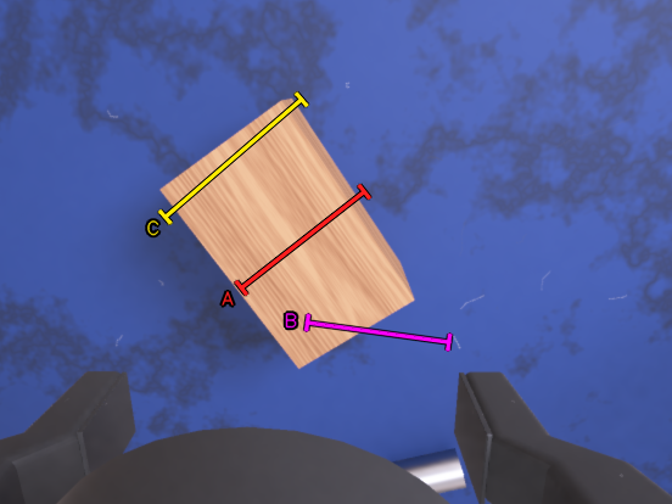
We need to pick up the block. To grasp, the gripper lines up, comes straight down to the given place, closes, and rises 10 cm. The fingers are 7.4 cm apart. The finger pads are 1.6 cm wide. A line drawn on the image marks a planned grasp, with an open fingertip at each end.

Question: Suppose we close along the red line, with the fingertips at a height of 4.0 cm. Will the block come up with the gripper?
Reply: Yes.
